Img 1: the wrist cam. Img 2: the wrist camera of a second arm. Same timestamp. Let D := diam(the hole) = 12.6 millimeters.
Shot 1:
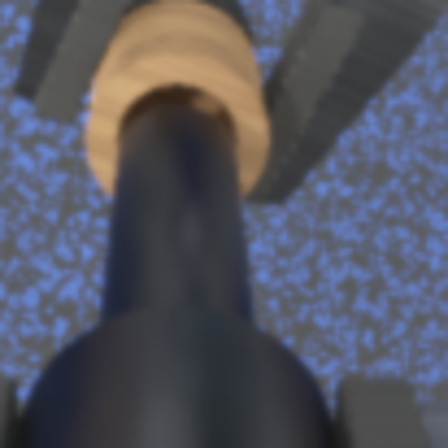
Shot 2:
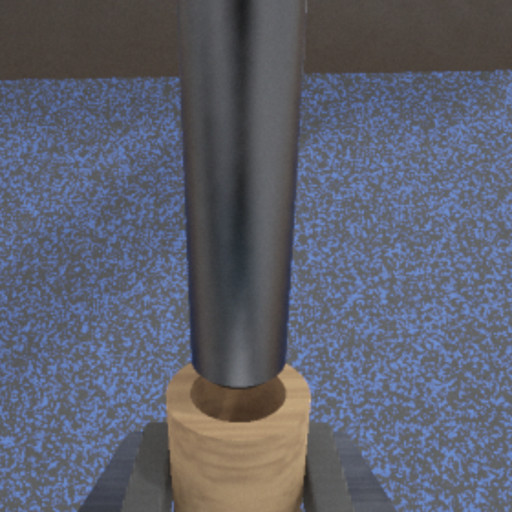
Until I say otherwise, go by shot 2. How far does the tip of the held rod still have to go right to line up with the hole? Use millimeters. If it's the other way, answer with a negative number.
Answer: 0.0
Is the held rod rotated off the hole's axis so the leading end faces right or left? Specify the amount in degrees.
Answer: 0°
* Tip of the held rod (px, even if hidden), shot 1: (177, 154)
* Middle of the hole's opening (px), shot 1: (177, 140)
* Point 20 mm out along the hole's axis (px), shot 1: (176, 229)
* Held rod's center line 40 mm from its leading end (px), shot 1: (176, 378)
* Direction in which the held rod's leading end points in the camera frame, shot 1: [0.00, -0.33, 0.95]
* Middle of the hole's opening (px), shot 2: (238, 391)
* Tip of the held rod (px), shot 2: (238, 369)
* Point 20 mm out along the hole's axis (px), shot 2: (239, 248)
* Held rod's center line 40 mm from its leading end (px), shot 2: (241, 13)
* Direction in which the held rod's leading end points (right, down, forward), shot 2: [-0.01, 0.88, 0.47]
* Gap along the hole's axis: 3.4 mm
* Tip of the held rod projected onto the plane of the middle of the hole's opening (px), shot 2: (238, 391)
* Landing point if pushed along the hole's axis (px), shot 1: (177, 140)
